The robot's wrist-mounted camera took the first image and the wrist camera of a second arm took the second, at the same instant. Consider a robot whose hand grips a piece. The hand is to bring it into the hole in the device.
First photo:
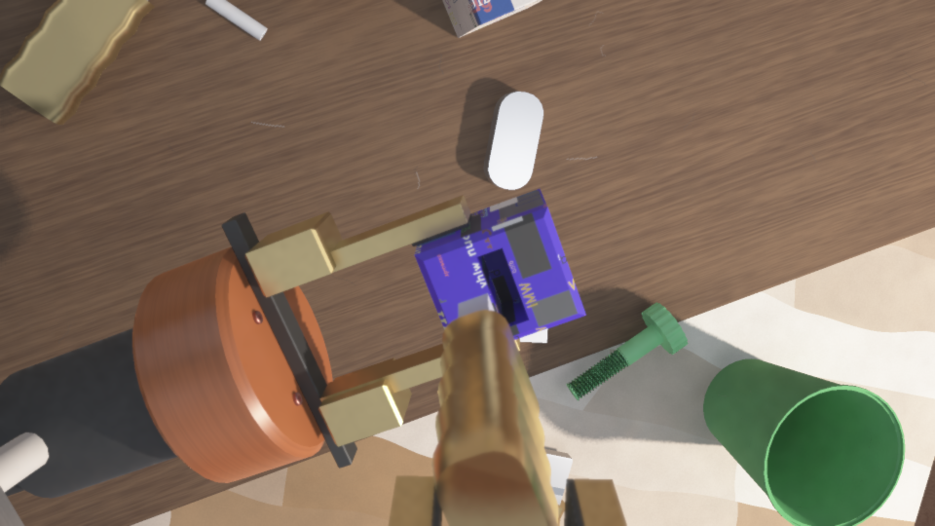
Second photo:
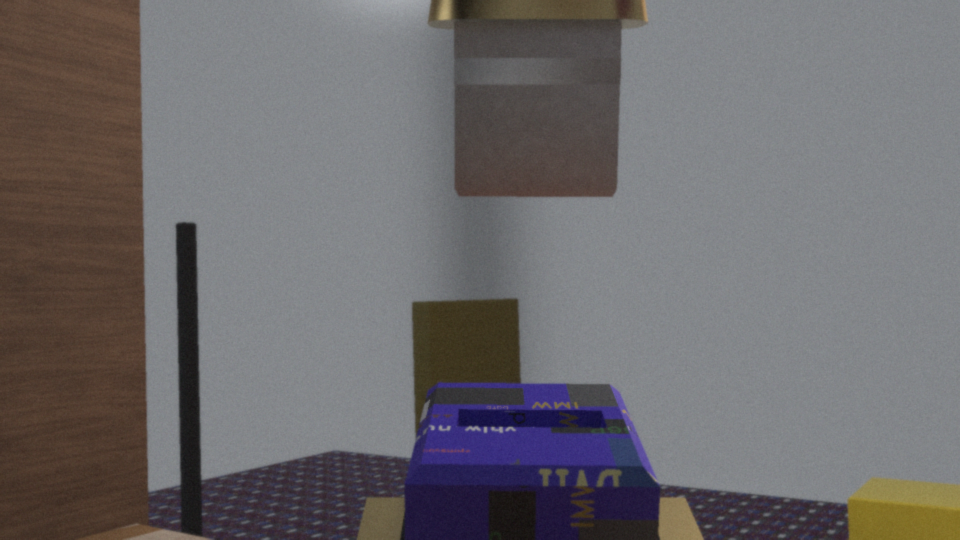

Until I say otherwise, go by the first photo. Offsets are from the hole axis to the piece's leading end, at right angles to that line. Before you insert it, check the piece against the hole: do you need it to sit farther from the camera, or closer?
Closer

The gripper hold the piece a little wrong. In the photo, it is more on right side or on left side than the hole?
Left side
